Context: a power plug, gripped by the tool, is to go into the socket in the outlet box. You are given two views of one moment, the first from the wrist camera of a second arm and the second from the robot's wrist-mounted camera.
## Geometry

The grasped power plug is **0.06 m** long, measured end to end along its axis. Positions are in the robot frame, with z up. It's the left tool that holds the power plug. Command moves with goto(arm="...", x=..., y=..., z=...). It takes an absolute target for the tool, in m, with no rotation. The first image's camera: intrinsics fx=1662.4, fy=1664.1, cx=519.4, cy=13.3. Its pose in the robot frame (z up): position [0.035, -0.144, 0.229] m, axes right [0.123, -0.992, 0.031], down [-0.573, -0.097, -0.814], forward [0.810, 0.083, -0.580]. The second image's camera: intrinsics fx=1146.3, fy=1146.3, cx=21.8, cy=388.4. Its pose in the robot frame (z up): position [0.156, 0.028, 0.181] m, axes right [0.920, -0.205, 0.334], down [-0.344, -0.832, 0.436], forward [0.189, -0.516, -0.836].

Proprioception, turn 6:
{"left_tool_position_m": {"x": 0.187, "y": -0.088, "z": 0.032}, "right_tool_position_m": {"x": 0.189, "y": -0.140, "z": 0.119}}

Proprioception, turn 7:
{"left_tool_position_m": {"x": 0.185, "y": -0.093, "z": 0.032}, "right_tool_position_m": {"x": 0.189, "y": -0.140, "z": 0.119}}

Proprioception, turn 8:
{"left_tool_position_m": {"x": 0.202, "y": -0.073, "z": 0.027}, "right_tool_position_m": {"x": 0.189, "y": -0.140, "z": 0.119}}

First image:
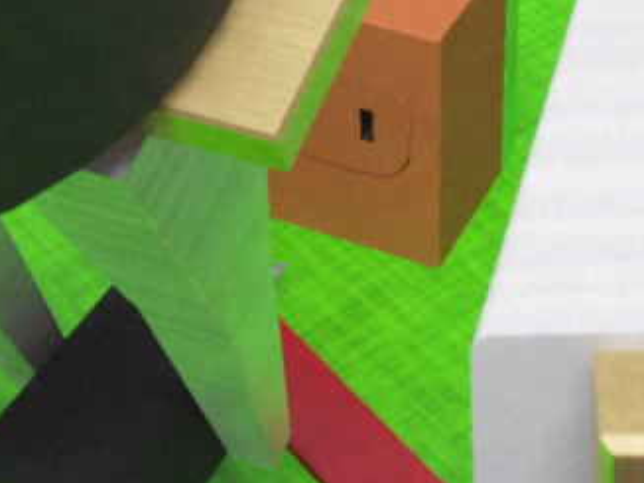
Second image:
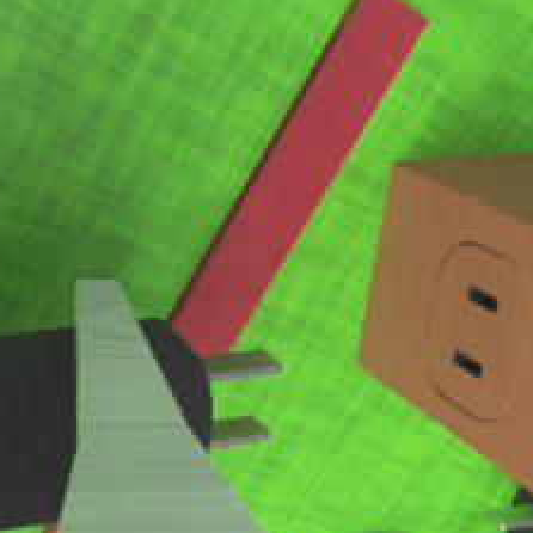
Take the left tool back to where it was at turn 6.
goto(arm="left", x=0.187, y=-0.088, z=0.032)
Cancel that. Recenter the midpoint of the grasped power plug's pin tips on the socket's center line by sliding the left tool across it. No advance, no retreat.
goto(arm="left", x=0.203, y=-0.067, z=0.025)
